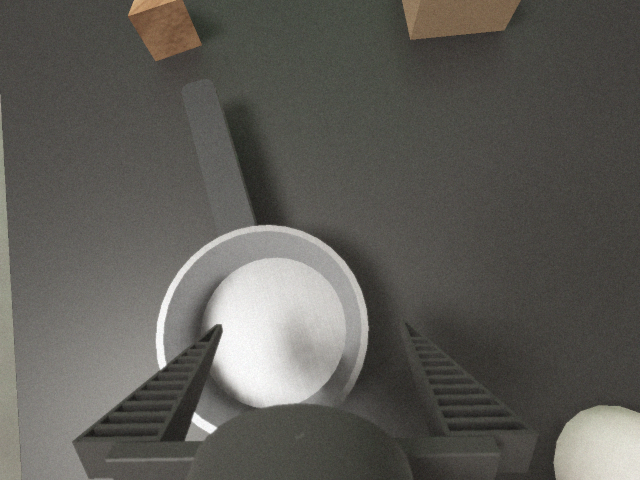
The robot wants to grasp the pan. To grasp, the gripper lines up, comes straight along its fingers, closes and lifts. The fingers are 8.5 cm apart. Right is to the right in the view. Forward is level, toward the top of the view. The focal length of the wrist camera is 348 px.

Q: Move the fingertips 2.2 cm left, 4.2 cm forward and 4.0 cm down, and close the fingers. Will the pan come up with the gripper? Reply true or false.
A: false
